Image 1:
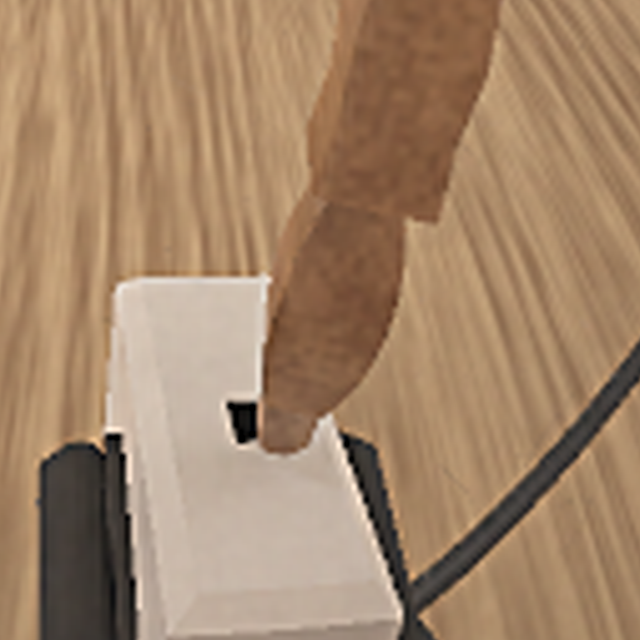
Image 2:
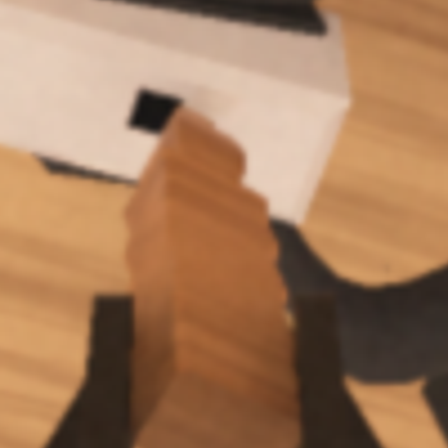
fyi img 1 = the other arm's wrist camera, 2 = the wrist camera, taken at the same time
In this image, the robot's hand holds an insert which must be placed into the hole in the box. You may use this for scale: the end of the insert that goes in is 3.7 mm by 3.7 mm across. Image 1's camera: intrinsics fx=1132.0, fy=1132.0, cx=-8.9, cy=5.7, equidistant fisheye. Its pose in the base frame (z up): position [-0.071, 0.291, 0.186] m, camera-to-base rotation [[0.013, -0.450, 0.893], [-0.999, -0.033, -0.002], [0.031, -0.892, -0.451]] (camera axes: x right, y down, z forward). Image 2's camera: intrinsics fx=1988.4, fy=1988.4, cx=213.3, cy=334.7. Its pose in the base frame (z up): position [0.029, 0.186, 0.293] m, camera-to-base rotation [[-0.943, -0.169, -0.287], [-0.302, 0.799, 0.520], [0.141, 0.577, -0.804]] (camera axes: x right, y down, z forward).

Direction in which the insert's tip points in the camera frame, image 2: [-0.05, -0.45, 0.89]
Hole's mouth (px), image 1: (262, 420)
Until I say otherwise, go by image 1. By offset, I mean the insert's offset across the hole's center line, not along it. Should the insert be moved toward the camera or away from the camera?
away from the camera
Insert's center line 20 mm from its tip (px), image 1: (362, 194)
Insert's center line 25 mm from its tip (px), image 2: (198, 224)
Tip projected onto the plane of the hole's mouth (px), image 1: (274, 448)
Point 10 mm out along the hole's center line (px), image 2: (153, 165)
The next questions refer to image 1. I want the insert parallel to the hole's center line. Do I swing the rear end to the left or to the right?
Left
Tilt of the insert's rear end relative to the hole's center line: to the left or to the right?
Right
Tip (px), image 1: (274, 445)
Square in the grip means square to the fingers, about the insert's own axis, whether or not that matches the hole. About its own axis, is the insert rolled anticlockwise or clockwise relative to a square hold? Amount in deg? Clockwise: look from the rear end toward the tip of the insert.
Unclear from this view: somewhere between 51° clockwise and 23° clockwise. I'd look again from closer, or from another side.
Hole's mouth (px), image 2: (155, 113)
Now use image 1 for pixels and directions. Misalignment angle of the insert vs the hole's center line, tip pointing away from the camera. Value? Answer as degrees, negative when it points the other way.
-3
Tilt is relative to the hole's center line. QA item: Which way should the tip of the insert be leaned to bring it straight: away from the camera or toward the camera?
The tip should be leaned 3° away from the camera.
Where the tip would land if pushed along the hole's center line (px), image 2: (187, 120)
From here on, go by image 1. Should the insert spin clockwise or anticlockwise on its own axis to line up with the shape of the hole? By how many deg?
Hard to tell from this view: somewhere between 5° clockwise and 23° anticlockwise. I'd look again from closer, or from another side.
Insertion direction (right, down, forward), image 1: [-0.01, 0.94, 0.33]
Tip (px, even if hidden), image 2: (187, 121)
